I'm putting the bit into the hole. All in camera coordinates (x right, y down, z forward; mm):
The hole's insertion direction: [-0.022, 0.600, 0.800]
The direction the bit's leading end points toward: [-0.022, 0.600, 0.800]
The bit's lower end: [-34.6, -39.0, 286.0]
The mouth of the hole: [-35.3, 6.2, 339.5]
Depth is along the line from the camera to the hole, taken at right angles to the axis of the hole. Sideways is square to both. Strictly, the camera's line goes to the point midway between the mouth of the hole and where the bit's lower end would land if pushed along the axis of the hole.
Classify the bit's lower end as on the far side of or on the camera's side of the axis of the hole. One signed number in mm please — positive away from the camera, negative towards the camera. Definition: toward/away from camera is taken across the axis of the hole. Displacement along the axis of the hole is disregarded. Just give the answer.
4.1
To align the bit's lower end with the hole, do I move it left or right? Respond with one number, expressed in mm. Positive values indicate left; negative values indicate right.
-0.2
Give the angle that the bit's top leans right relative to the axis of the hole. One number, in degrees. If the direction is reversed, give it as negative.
0.0
